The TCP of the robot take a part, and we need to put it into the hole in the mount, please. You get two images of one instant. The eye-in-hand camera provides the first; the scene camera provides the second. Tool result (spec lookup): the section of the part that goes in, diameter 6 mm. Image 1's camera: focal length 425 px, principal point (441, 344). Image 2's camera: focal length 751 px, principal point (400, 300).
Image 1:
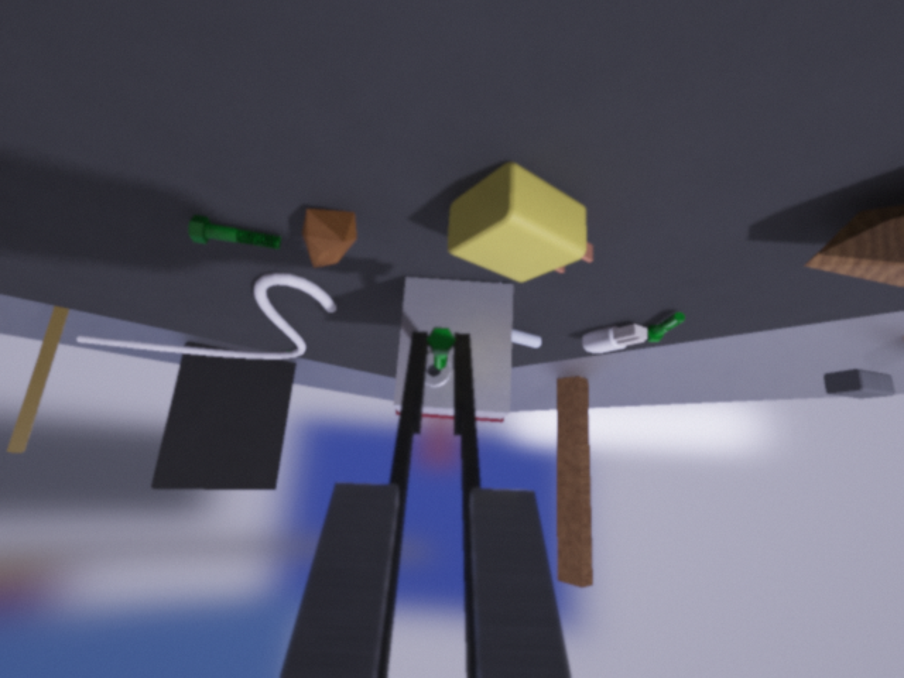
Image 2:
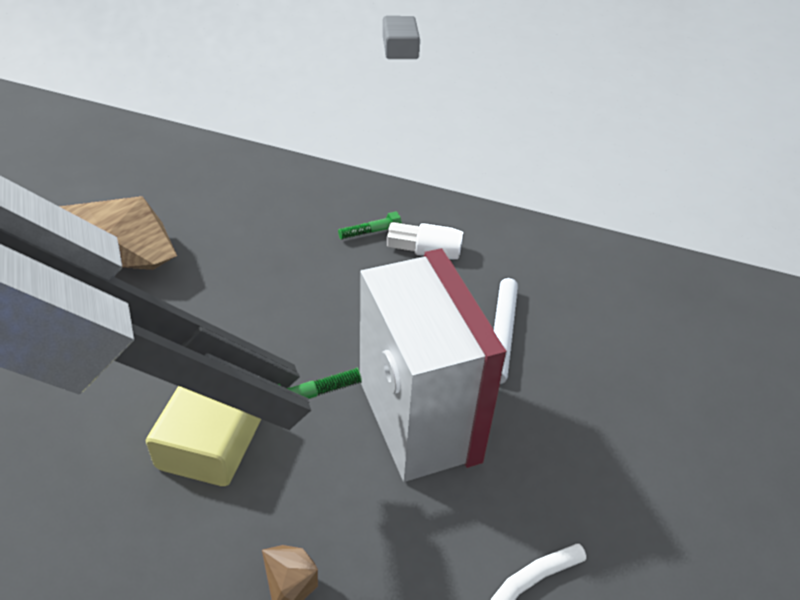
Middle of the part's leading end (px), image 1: (440, 363)
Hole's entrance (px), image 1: (433, 369)
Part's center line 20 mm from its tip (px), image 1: (440, 349)
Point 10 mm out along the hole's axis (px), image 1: (433, 364)
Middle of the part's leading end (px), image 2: (359, 375)
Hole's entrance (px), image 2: (387, 372)
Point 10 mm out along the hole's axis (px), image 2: (360, 379)
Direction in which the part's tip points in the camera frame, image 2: [0.93, -0.26, 0.25]
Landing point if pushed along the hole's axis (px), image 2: (384, 368)
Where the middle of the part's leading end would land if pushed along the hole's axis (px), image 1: (440, 367)

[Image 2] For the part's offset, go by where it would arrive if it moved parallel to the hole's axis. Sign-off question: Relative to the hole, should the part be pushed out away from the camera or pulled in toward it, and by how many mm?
In toward the camera, 2.7 mm

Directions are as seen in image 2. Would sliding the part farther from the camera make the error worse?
Yes

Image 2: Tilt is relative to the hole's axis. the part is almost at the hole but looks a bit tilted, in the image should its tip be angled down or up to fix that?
its tip should be angled down.

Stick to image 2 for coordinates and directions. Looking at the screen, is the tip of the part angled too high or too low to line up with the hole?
Too high

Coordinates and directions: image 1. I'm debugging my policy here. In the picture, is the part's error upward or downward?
Upward

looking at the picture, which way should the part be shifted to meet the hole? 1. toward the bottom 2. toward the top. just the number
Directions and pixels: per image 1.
1
